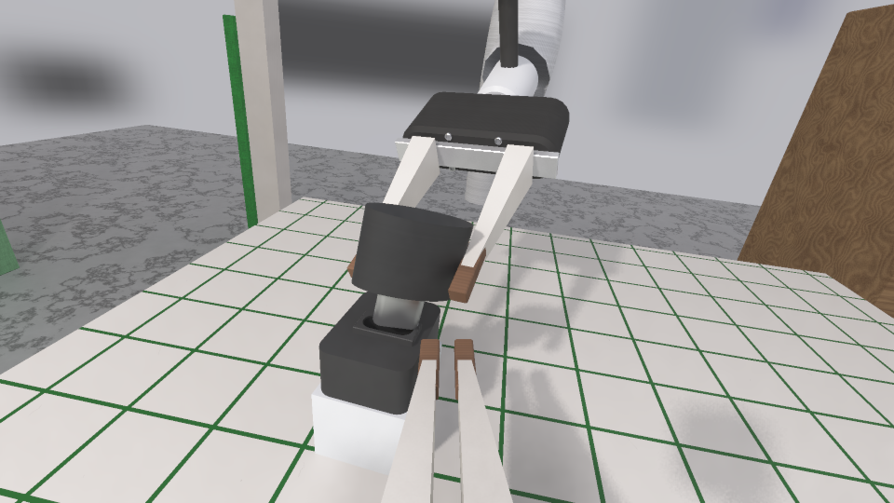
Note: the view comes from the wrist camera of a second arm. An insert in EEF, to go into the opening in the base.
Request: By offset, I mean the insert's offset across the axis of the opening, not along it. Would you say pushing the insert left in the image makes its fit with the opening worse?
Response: No
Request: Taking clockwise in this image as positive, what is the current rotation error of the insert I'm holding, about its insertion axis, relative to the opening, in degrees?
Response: -22°
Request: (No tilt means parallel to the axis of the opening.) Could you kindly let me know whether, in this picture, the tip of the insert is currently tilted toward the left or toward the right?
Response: The tip is tilted toward the left.
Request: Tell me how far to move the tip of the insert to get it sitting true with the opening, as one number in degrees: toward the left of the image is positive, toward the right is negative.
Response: -9°
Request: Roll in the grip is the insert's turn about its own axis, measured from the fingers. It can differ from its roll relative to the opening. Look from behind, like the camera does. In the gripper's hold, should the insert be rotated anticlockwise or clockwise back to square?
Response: It should be rotated clockwise by 30 degrees.
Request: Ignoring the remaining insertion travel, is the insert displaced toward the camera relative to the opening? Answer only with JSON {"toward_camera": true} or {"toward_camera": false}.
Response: {"toward_camera": true}
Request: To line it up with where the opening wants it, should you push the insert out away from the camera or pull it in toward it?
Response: Push out
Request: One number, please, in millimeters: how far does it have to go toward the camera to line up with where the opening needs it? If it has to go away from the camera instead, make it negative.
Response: -1.9 mm
